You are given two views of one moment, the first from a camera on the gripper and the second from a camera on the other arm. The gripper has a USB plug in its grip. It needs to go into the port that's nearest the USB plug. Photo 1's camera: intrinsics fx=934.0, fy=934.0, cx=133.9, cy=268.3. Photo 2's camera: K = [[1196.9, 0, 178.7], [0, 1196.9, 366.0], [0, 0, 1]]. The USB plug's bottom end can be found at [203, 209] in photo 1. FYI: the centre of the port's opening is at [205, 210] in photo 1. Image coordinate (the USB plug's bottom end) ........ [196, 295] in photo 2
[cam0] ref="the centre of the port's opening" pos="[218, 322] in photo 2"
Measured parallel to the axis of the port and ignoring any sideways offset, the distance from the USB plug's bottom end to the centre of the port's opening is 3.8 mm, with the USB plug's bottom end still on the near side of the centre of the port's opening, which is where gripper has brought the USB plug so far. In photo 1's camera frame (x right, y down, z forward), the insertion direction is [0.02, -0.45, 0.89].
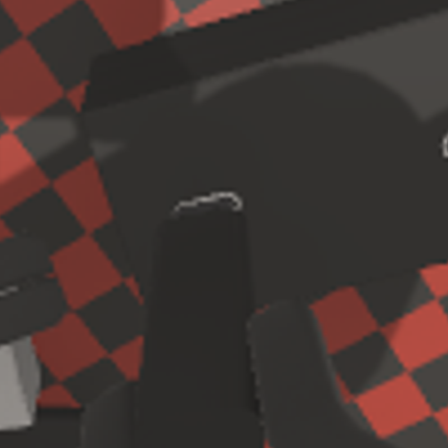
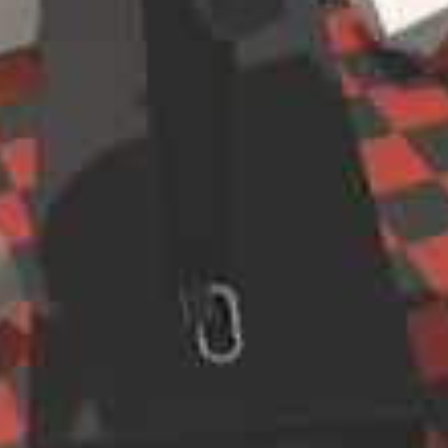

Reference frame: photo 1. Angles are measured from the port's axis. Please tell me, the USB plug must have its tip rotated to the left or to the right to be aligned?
To the left.
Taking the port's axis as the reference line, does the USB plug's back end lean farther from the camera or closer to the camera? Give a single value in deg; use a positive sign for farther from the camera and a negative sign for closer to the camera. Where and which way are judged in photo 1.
2
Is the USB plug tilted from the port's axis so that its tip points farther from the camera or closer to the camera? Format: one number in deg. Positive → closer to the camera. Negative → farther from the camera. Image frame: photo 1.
2
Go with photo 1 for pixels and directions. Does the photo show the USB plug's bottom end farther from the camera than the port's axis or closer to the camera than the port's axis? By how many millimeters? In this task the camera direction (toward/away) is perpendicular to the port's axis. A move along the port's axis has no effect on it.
Closer, 1.9 mm
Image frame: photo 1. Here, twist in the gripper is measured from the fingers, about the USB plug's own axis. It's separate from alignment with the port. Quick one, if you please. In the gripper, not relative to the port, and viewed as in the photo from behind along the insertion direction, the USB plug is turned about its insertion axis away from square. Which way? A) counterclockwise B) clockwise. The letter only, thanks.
B
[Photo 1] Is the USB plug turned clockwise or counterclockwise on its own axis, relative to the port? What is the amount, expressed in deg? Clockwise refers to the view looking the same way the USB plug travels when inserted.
Clockwise, 3°
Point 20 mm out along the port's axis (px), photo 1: [213, 278]
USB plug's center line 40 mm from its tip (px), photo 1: [200, 391]
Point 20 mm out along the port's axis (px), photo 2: [210, 150]
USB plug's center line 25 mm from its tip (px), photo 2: [190, 70]
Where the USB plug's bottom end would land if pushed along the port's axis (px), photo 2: [197, 324]
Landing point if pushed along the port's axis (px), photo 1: [202, 198]
